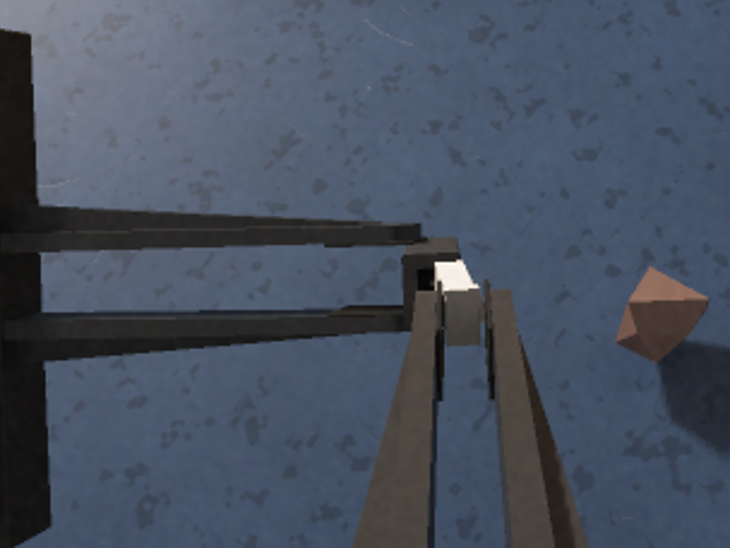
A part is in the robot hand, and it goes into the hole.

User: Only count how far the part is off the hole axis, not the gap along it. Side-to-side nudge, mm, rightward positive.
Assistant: -2.8 mm
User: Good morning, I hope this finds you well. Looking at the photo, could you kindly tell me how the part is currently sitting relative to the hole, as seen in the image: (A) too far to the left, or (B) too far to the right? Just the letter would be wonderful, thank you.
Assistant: B
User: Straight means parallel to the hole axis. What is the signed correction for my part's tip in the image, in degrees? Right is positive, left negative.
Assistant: 5°
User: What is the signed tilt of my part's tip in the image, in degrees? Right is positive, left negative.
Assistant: -5°
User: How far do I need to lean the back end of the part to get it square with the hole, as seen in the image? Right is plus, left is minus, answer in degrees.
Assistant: -5°
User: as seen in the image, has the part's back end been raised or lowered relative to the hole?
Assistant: it's been lowered.
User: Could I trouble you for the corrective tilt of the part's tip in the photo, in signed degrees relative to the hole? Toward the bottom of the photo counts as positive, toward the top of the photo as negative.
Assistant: +9°
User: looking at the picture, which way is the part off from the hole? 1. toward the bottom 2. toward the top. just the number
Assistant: 2
